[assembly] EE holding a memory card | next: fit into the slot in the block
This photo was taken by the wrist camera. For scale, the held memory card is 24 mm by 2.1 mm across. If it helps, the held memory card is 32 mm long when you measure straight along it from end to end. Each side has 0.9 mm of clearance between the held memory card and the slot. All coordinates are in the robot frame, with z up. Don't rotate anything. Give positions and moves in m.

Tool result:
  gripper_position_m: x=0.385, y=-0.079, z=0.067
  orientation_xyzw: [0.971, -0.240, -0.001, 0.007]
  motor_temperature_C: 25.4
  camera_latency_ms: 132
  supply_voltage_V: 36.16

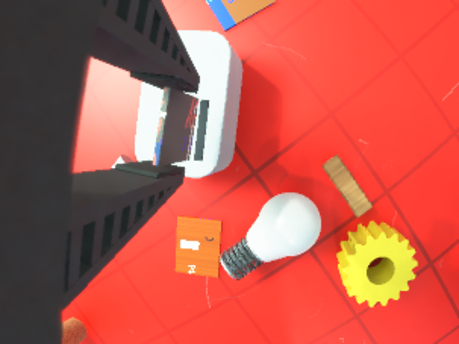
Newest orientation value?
[0.971, -0.240, -0.001, 0.007]
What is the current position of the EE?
x=0.385, y=-0.079, z=0.067
